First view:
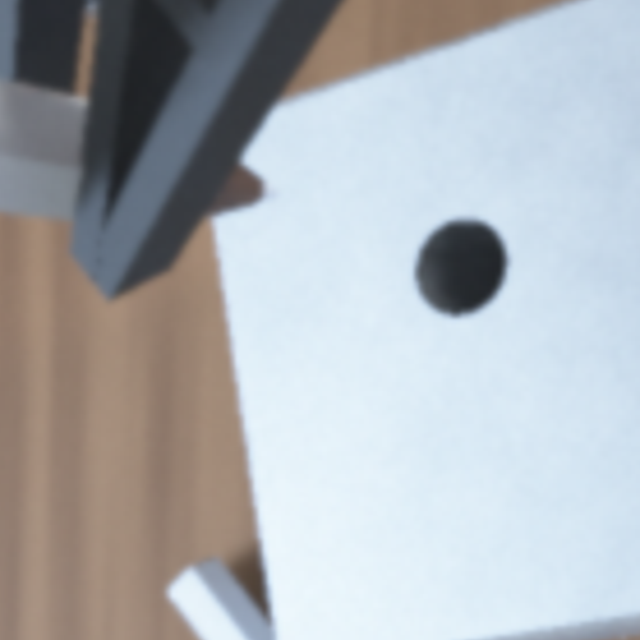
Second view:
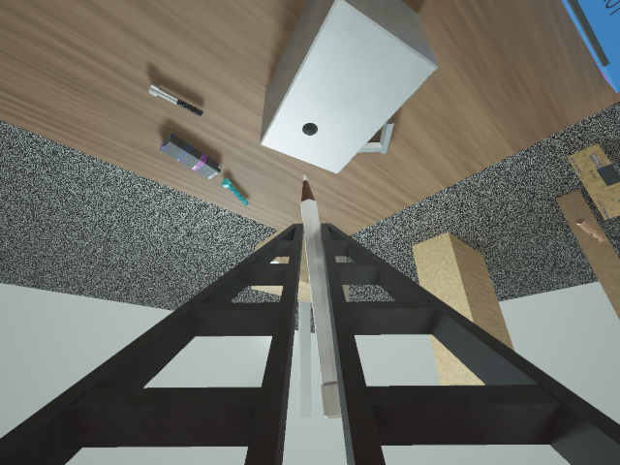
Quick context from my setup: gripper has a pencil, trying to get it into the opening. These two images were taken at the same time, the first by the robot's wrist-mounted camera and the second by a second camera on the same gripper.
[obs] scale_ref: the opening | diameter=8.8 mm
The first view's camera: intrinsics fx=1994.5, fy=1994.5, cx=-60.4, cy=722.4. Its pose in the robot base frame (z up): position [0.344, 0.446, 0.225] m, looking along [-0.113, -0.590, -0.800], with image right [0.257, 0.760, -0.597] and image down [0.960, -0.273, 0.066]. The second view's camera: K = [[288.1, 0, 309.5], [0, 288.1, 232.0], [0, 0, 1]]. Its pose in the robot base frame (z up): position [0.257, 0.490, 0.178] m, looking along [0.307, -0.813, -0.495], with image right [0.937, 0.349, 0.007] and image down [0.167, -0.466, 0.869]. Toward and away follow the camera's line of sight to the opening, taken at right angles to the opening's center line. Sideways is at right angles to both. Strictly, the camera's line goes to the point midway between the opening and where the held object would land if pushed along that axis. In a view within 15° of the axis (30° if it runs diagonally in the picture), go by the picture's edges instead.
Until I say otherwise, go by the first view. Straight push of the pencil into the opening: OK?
Not yet. Tilt the pencil's back end 3° toward the top of the picture and 5° away from the viewer, pivoting on its leading end. Shift the pencil 1.2 mm toward the bottom of the picture and 2.8 mm toward the viewer. Then push it straight in.
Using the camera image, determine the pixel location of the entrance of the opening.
(460,267)
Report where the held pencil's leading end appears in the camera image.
(274,194)
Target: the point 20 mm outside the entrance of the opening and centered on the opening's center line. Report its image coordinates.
(367,239)
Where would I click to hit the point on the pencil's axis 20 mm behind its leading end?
(160,173)
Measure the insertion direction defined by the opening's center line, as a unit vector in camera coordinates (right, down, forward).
[0.60, -0.07, 0.80]
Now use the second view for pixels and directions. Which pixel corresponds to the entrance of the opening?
(310,129)
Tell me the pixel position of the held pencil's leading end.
(304,174)
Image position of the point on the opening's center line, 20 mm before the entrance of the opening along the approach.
(310,155)
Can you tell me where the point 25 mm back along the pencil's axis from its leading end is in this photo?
(310,216)
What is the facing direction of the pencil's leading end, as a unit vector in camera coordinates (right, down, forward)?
[-0.11, -0.86, 0.49]
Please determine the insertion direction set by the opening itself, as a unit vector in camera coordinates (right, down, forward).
[-0.01, -0.87, 0.50]
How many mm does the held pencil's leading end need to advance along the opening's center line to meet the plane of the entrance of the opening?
32.4 mm
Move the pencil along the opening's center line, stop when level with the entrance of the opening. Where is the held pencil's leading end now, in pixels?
(304,129)
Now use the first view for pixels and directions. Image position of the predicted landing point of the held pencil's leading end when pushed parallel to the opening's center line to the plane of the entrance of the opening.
(438,246)
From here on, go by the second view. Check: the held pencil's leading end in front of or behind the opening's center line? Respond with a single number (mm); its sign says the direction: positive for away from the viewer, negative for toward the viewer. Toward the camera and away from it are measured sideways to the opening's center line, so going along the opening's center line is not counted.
0.4
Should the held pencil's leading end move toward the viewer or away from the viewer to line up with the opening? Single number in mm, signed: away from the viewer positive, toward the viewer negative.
-0.4
